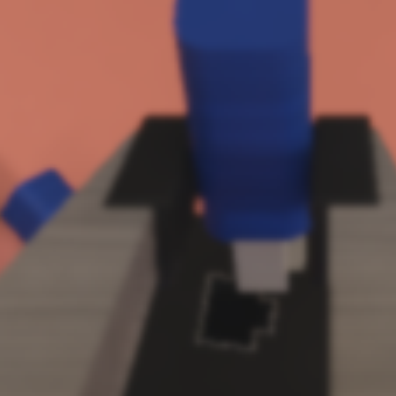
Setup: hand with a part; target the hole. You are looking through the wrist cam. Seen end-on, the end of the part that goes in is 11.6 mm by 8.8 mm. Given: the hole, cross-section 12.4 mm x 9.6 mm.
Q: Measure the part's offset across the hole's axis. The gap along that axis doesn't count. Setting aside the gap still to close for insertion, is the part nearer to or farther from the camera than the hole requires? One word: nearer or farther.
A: farther
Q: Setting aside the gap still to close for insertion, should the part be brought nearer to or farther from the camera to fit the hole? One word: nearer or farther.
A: nearer
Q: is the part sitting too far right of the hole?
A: yes
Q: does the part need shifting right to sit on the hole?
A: no
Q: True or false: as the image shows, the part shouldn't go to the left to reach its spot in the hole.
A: False
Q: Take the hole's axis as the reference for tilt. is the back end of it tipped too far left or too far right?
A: left
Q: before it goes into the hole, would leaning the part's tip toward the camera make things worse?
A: no
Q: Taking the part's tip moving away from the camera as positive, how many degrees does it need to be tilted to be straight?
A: -14.6°
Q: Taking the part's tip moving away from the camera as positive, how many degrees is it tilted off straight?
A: 14.6°
